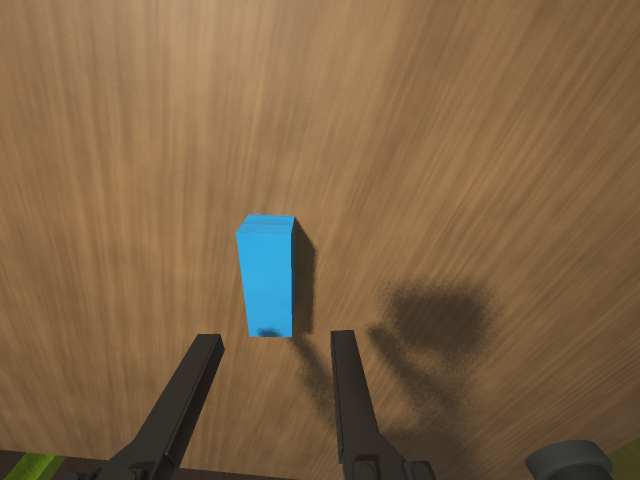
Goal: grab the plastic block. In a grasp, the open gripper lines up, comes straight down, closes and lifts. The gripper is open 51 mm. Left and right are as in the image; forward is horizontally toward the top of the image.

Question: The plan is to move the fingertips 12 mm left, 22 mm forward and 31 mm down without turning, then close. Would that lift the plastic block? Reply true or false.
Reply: false
